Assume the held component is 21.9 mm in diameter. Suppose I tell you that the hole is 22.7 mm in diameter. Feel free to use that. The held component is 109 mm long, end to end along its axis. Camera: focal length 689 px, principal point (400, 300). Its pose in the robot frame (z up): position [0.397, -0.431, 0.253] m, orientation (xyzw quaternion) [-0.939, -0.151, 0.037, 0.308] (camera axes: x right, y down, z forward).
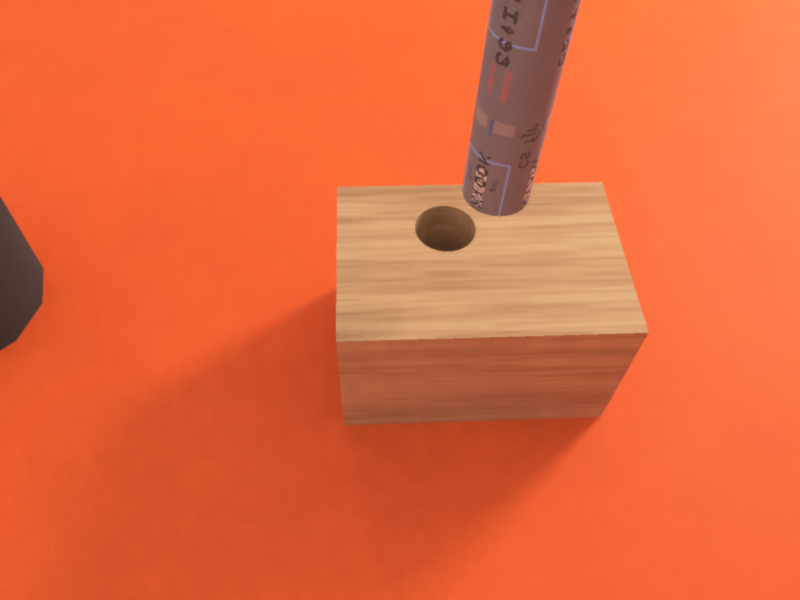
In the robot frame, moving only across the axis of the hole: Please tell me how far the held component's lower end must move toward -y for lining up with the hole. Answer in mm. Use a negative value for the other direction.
-6.9
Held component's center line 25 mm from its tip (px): (507, 135)
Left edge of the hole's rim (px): (415, 223)

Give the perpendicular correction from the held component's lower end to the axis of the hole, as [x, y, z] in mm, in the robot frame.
[-16.5, 6.9, 0.0]

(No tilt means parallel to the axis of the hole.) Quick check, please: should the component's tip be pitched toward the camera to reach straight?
No

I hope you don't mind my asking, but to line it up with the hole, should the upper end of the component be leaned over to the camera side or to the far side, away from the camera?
Camera side
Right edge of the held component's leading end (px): (521, 200)
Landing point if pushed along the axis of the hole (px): (484, 252)
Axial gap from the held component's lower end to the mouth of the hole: 28.6 mm
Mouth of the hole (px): (445, 228)

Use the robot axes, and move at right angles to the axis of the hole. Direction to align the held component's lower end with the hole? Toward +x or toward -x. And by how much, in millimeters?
-x, 16.5 mm

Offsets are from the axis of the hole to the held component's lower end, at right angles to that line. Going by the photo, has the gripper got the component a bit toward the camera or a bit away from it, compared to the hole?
A bit toward the camera, 9.3 mm.

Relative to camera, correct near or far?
Far

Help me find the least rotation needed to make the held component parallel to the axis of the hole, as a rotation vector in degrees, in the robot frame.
[2, -1, 0]
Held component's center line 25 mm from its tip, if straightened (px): (505, 137)
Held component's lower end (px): (494, 196)
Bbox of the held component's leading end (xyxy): [467, 178, 521, 216]
